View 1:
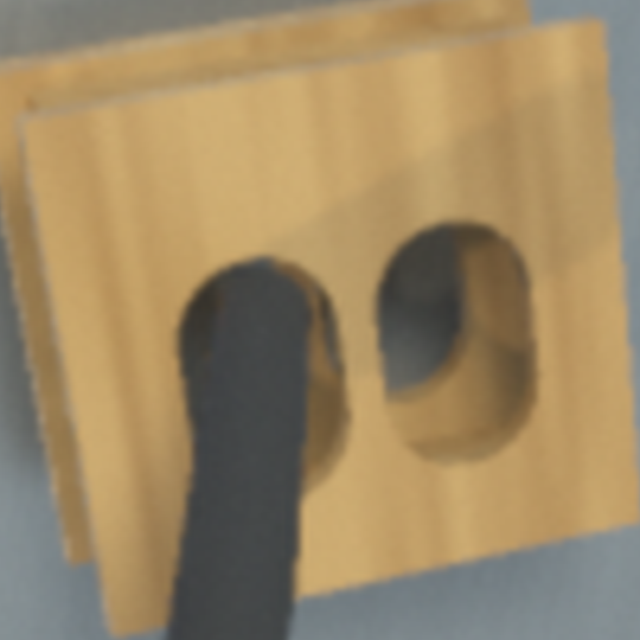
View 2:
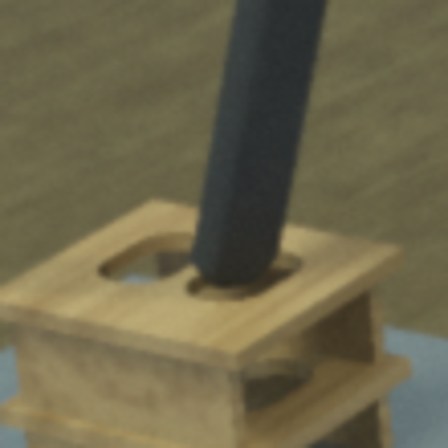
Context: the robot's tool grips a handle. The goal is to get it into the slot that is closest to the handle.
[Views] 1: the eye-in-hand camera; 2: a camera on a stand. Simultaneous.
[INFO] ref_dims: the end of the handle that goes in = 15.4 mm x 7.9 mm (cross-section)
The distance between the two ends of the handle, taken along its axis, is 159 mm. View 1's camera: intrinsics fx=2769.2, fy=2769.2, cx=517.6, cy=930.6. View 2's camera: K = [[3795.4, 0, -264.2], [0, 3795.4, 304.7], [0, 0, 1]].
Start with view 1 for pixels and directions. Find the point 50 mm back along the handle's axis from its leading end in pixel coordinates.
[234, 572]
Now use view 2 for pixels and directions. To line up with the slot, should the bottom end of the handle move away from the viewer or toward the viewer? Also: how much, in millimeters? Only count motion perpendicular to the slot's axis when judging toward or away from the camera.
away, 3.2 mm
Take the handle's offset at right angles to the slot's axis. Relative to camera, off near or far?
Near
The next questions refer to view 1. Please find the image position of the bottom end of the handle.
[258, 344]
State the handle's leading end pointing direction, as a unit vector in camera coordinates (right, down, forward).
[-0.05, -0.50, 0.87]
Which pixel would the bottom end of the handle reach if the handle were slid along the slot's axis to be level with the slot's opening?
[255, 340]
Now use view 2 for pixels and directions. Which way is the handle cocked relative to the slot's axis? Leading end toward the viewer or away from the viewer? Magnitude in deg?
away, 10 degrees
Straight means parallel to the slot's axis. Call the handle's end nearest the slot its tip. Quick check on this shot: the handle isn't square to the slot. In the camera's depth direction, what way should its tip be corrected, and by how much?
Toward the camera, 10°
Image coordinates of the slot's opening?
[244, 275]
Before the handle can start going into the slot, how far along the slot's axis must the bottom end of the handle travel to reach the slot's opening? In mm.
1.1 mm
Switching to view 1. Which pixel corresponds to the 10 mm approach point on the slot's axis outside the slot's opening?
[296, 417]
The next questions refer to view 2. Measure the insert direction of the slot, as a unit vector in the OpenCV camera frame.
[0.14, 0.91, 0.38]
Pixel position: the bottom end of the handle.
[230, 278]
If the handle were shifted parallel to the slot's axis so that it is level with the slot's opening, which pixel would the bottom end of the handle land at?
[231, 284]
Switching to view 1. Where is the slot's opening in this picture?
[265, 383]
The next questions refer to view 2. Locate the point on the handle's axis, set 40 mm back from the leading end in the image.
[271, 58]
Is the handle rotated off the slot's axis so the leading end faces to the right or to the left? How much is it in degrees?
left, 13 degrees
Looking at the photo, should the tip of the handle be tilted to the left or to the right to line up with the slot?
To the right.
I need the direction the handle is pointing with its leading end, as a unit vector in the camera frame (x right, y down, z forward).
[-0.08, 0.83, 0.55]
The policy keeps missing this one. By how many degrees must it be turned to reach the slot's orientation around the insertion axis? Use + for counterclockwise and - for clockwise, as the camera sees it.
18°
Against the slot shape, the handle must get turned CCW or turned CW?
CCW
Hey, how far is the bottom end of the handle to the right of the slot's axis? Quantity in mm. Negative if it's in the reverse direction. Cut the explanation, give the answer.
-2.2
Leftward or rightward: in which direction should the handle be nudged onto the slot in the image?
Rightward
